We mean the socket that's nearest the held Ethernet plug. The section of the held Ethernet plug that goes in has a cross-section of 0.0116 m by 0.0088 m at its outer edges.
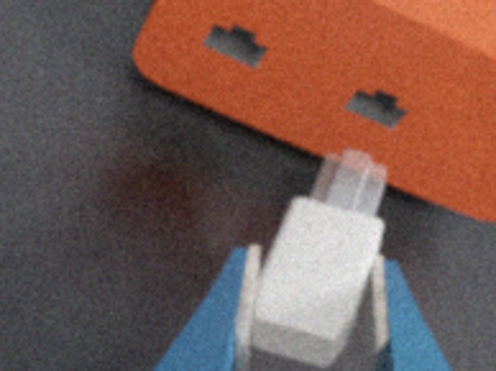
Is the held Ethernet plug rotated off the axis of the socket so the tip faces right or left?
right

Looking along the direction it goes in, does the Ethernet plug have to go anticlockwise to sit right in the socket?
No

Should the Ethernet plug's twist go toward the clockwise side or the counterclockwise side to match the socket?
clockwise

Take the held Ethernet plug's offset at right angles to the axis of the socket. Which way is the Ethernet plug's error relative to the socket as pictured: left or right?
Left

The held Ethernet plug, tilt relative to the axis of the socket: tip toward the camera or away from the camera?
away

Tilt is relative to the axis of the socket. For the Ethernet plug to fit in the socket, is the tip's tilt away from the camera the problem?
Yes

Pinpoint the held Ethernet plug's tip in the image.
[356, 170]

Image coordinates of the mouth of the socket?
[375, 109]

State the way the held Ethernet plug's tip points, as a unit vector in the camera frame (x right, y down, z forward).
[0.30, -0.51, 0.81]

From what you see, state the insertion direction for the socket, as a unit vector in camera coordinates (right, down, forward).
[0.15, -0.61, 0.78]

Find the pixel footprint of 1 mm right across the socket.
4.9

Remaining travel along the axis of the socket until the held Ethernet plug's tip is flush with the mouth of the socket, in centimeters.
1.7 cm

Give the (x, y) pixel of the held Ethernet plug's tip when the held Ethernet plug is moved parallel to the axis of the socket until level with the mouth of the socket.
[364, 108]

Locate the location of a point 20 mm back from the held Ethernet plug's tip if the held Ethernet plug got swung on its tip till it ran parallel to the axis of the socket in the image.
[344, 255]
